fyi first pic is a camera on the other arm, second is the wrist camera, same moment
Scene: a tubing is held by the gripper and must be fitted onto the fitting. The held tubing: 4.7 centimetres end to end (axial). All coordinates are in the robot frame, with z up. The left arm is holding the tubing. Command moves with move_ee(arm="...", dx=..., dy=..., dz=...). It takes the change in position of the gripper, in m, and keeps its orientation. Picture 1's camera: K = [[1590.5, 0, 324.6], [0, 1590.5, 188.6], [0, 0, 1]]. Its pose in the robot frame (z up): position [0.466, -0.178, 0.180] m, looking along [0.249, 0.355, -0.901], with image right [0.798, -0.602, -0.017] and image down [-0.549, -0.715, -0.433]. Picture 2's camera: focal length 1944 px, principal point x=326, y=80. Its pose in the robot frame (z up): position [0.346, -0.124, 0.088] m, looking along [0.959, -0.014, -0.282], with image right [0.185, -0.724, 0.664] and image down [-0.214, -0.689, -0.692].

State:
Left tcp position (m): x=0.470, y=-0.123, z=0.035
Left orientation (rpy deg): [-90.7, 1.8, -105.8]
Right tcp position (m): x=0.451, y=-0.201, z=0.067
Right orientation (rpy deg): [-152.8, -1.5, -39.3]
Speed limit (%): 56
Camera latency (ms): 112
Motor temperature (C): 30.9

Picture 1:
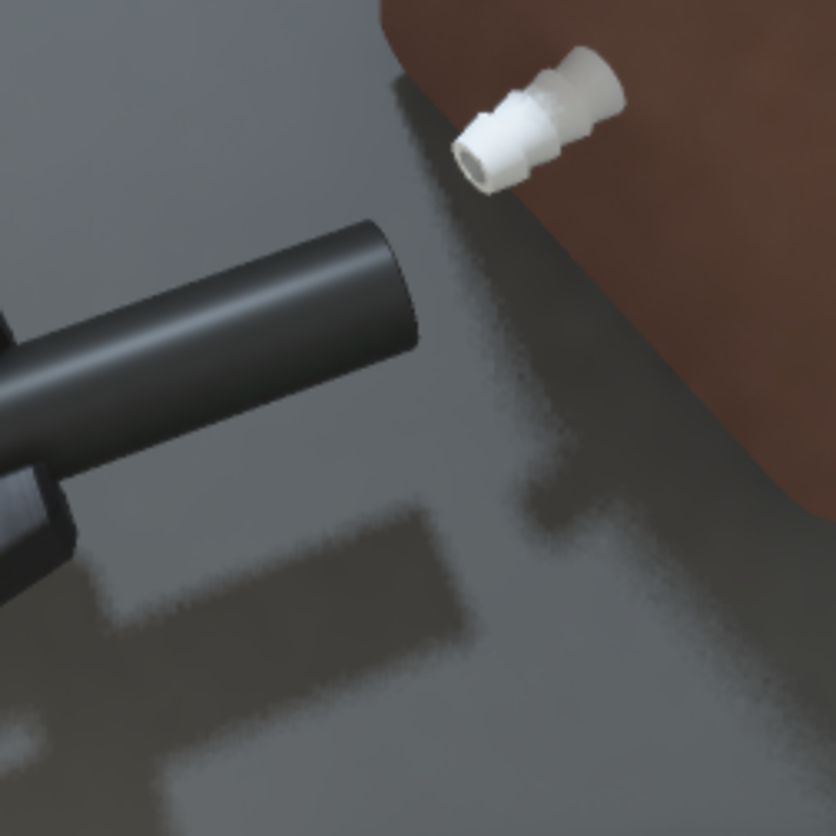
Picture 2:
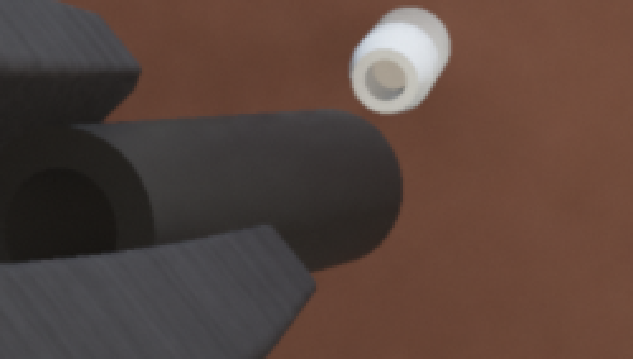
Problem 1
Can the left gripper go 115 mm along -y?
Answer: move_ee(arm="left", dx=0.000, dy=-0.115, dz=0.000)
